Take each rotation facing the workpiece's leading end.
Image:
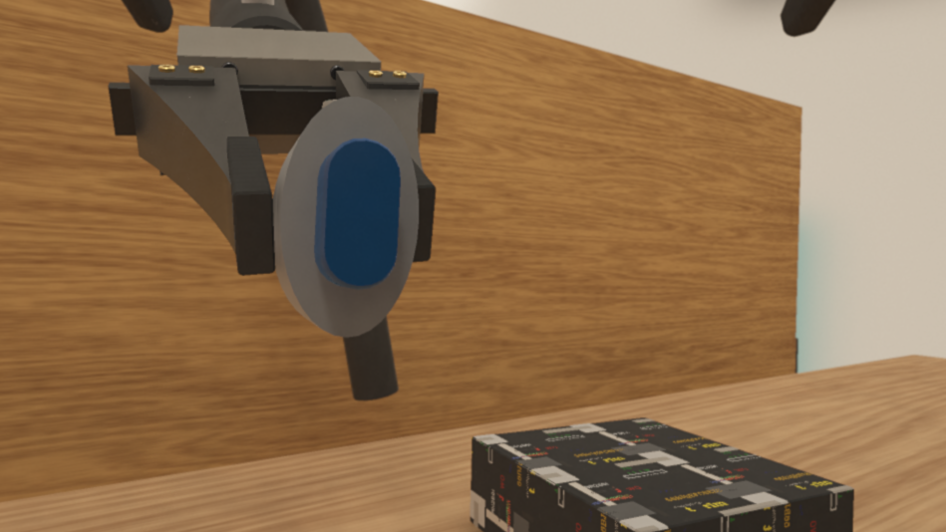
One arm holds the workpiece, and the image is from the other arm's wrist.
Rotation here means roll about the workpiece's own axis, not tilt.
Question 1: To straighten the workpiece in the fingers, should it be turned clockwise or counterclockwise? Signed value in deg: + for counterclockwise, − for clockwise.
7
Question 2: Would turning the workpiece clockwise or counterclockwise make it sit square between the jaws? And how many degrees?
7° counterclockwise
